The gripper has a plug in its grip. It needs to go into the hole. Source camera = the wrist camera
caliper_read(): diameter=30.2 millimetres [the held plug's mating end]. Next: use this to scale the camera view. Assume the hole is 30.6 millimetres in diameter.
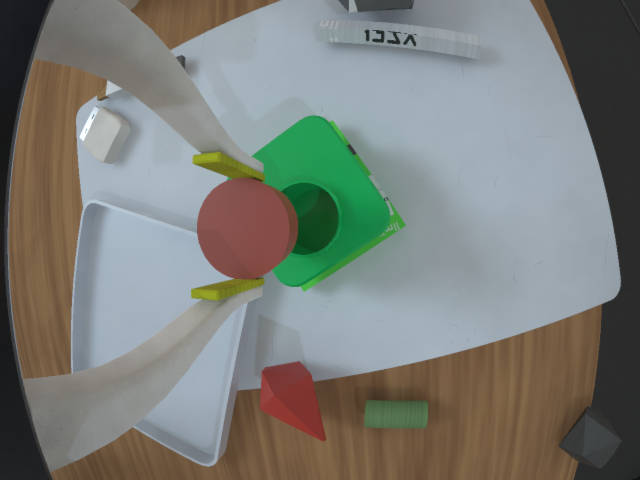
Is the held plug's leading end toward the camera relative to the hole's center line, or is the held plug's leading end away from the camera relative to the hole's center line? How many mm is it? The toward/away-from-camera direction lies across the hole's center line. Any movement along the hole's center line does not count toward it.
9.1 mm away
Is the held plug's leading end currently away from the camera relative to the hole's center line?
yes
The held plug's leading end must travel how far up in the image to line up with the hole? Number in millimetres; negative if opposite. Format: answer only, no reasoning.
3.6
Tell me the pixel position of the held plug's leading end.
[269, 225]
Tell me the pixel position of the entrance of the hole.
[302, 218]
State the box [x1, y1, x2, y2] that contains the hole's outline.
[268, 182, 338, 254]
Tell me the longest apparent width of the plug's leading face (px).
59
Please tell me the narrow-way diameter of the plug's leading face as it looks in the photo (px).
55
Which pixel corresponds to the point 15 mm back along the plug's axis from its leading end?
[254, 227]
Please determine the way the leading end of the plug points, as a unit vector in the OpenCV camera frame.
[0.20, -0.08, 0.98]
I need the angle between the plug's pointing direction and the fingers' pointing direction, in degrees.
4.8
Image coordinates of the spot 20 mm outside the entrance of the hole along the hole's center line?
[289, 216]
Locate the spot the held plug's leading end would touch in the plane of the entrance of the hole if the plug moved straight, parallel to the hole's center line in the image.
[281, 225]
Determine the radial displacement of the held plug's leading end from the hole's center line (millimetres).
9.8
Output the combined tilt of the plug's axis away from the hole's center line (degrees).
3.0
